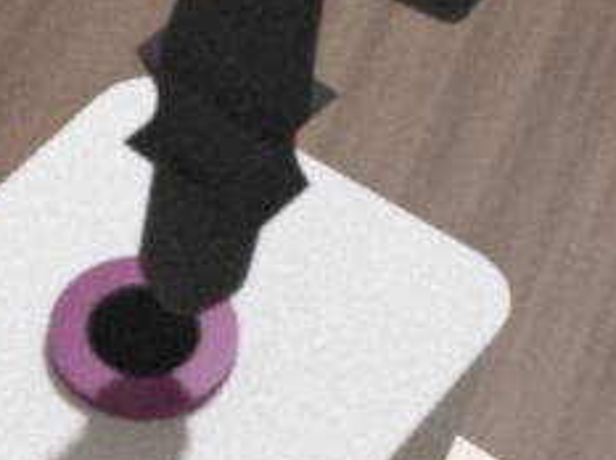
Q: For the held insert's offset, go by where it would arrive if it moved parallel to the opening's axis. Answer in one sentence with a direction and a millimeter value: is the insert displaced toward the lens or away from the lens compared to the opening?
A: It is displaced 2.6 mm toward the lens.
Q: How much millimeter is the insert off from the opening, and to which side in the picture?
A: 4.5 mm to the right
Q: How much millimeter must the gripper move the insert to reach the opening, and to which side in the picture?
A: 4.5 mm to the left
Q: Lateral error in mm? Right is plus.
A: 4.5 mm
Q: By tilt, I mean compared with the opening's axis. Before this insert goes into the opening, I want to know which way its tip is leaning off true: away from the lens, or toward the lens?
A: Away from the lens
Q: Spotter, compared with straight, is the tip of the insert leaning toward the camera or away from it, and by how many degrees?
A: Away from the camera, 2°
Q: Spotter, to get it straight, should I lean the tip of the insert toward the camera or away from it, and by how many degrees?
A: Toward the camera, 2°
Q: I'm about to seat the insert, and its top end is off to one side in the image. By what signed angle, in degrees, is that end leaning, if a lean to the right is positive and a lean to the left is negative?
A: 4°
